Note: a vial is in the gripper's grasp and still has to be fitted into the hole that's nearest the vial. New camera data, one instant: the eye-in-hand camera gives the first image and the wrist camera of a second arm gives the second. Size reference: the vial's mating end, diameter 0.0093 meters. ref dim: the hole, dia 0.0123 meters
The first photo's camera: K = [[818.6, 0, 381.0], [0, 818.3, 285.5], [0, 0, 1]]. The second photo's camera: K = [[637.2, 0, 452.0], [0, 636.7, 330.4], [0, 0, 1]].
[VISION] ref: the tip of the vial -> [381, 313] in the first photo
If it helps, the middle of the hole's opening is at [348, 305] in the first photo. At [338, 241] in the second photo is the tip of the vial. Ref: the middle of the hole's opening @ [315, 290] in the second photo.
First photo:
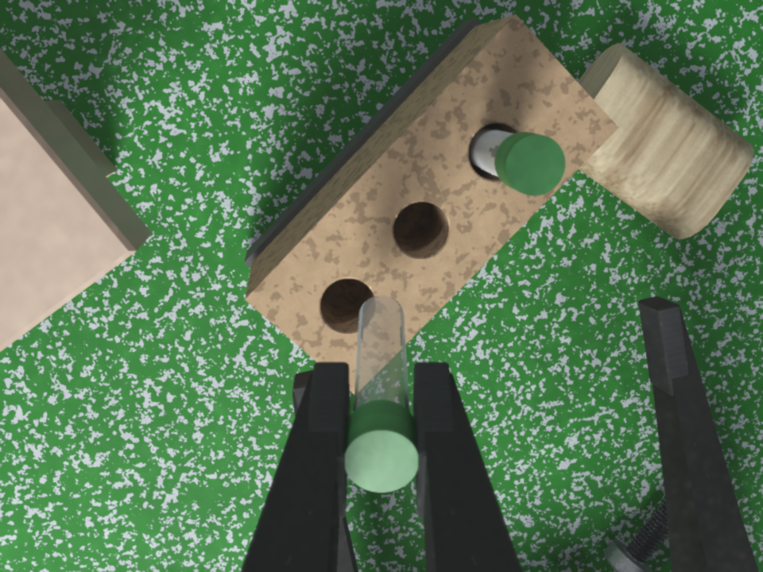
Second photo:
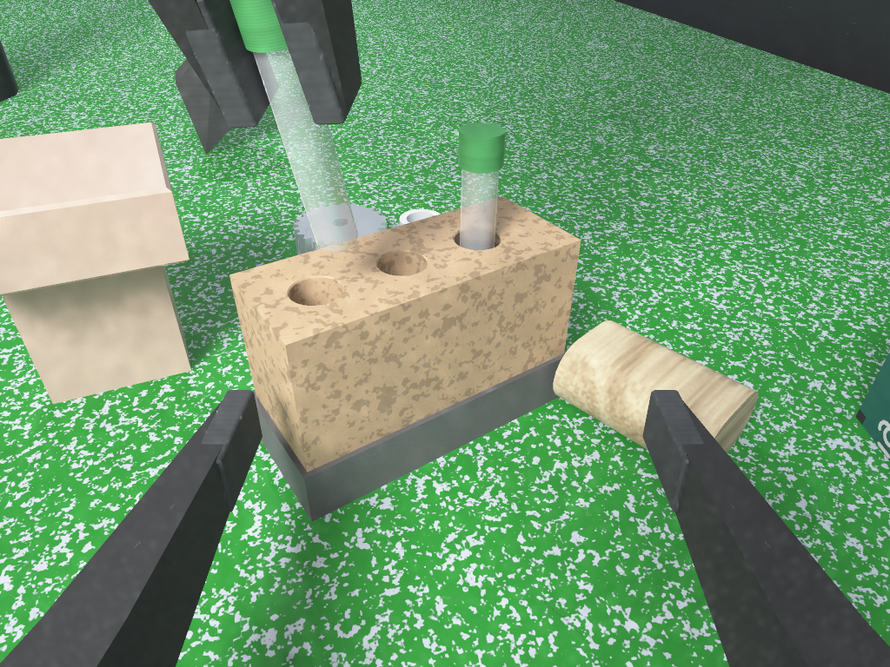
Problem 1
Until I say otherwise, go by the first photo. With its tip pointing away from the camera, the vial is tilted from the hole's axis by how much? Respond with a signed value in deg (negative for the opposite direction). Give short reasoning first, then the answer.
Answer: If it were straight, the vial would be seen about 17° from end-on
It's seen about 25° from end-on
Its rear end leans 25 - 17 = 8° away from the camera, so its tip points towards the camera
=> -8

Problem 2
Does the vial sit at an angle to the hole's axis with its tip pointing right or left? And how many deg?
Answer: 9° right
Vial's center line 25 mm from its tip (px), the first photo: [381, 373]
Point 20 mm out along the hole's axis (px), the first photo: [355, 332]
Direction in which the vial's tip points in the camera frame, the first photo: [0.00, -0.40, 0.92]
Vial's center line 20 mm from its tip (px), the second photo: [313, 159]
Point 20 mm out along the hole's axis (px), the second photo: [305, 210]
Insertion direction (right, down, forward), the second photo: [-0.02, 0.81, 0.59]
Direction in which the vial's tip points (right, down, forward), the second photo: [0.12, 0.72, 0.69]
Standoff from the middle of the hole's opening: 12.6 mm
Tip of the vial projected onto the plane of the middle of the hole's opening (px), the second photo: [343, 289]
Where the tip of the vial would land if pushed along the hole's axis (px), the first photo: [375, 298]

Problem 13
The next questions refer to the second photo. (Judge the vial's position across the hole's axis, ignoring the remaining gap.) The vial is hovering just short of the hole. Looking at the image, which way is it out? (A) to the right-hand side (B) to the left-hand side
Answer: A

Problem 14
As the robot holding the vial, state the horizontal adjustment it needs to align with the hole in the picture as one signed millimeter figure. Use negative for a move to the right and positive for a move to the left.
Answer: +6.1 mm
